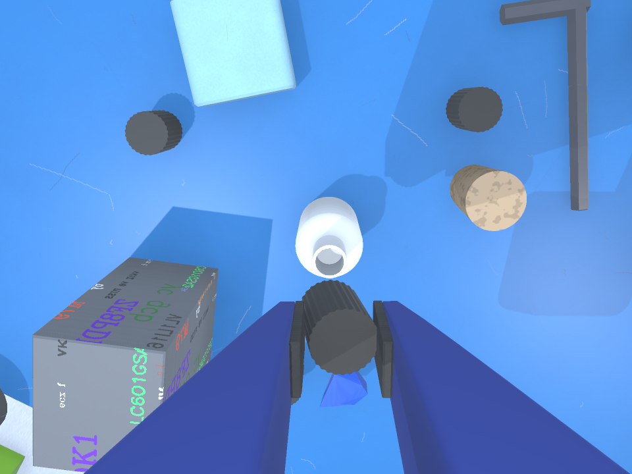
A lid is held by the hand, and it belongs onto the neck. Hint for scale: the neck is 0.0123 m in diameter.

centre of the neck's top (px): (329, 262)
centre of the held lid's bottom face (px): (329, 309)
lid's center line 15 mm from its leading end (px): (339, 330)
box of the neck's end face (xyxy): [312, 245, 347, 278]
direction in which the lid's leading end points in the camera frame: [-0.14, -0.23, 0.96]
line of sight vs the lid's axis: 23°
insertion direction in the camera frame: [0.02, -0.25, 0.97]
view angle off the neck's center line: 17°
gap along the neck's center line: 39.3 mm
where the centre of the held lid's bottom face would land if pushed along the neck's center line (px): (328, 266)
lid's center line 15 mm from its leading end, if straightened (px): (330, 331)
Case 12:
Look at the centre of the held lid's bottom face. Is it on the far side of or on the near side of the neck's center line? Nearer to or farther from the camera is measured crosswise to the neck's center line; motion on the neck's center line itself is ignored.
far side
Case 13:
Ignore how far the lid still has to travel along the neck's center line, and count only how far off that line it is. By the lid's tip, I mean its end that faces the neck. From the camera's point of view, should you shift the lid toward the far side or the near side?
The near side
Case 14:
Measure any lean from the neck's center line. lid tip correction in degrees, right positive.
9
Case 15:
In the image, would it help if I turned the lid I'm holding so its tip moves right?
Yes
